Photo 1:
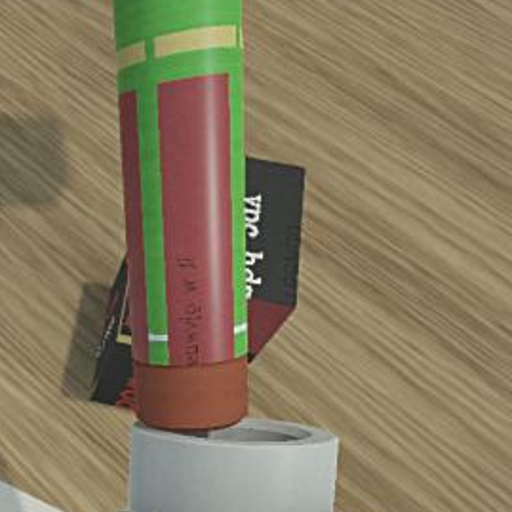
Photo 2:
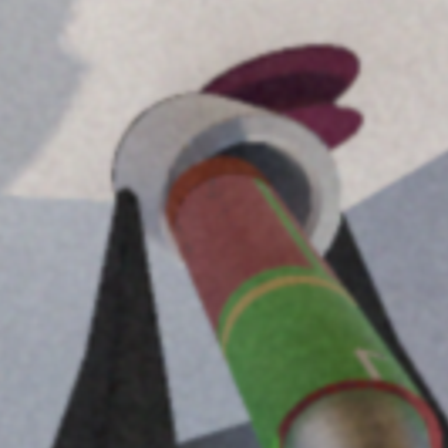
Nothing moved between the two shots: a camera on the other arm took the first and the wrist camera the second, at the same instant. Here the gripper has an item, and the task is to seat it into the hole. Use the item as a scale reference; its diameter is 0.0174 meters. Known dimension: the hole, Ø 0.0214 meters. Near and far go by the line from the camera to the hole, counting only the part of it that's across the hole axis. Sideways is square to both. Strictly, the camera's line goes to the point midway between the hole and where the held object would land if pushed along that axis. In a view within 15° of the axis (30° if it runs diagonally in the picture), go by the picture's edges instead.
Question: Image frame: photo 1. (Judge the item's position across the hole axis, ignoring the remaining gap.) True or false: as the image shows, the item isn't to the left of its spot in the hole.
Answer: False
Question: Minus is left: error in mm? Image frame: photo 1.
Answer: -6.0 mm
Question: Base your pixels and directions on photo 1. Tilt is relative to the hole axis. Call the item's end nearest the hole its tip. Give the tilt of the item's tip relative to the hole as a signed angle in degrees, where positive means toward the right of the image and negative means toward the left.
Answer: +4°
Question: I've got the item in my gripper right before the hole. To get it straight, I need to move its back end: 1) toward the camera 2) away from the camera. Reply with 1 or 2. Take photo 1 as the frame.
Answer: 2
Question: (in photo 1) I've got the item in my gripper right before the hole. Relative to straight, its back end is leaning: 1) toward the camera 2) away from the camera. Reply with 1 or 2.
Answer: 1
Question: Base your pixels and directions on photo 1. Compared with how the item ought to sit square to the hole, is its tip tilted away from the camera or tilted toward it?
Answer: Away from the camera
